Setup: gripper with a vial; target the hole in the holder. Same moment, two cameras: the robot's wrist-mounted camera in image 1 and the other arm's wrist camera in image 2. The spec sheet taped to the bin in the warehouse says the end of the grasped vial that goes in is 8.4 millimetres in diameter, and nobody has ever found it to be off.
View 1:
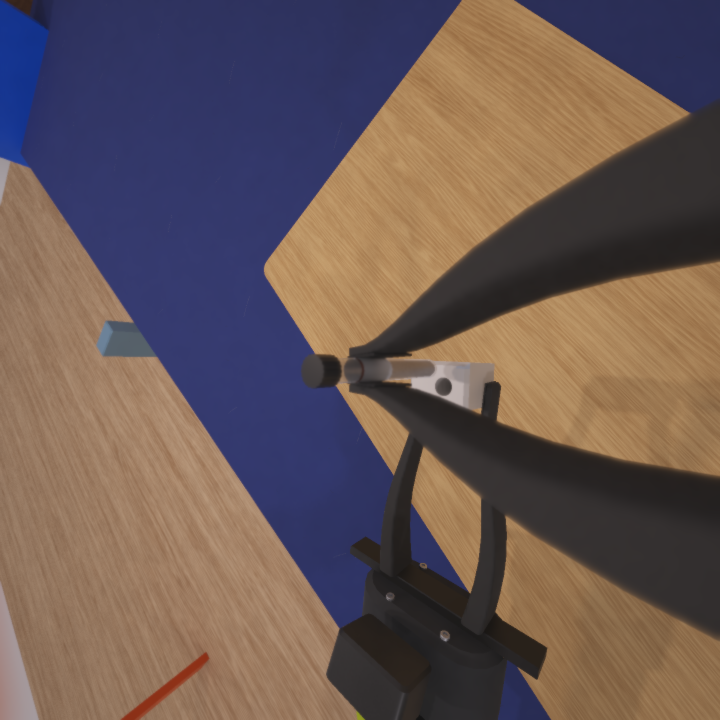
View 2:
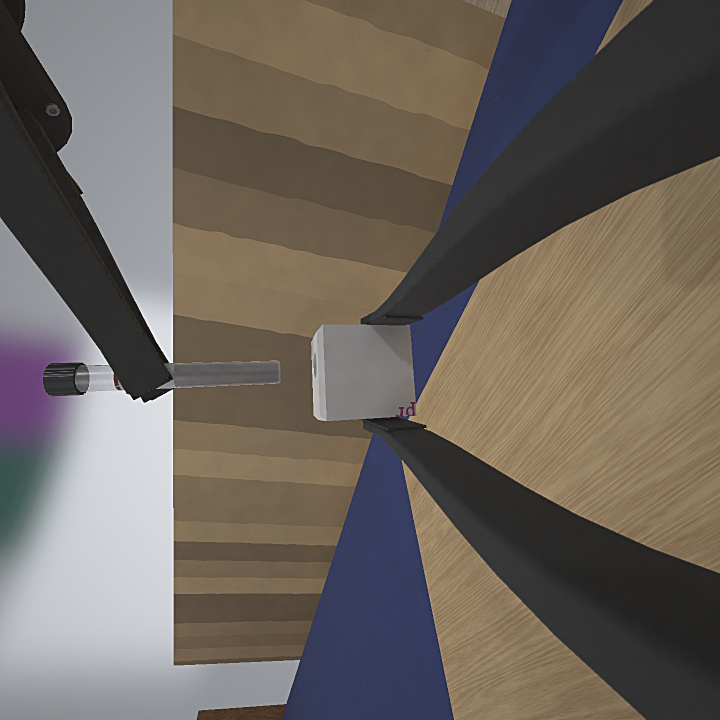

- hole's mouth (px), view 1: (443, 386)
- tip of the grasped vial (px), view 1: (429, 368)
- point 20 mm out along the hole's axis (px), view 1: (421, 388)
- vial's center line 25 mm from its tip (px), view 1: (397, 369)
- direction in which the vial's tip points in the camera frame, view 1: [0.66, 0.01, 0.75]
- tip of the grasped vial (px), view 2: (280, 372)
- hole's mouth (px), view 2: (315, 364)
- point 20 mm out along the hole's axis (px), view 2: (255, 366)
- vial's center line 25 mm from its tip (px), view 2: (206, 374)
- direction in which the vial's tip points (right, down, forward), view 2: [0.97, -0.03, 0.25]
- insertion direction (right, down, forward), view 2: [0.97, -0.02, 0.24]
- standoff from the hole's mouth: 11.7 mm
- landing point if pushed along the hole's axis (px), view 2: (312, 371)
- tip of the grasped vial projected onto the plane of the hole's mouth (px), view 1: (441, 368)
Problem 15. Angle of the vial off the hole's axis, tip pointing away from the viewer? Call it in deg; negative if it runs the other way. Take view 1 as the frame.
-1
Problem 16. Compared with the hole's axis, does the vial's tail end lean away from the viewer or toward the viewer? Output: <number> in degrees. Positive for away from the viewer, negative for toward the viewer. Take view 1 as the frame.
1
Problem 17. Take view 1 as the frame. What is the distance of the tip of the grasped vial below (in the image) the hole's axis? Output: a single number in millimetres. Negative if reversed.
-8.6
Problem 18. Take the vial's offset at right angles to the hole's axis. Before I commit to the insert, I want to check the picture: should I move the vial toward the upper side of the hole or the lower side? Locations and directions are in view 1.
Move it toward the lower side in the picture.
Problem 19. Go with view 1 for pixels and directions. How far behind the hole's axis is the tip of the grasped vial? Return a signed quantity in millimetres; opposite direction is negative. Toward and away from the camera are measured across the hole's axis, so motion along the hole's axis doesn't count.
0.3
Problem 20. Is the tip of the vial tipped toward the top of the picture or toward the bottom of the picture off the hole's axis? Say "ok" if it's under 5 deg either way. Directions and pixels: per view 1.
ok
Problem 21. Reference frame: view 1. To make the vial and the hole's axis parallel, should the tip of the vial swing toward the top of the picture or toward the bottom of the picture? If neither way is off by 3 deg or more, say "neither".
neither
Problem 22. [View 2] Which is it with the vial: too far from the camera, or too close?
Too far from the camera, 8.3 mm.
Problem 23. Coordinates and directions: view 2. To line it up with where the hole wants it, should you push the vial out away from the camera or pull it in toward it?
Pull in
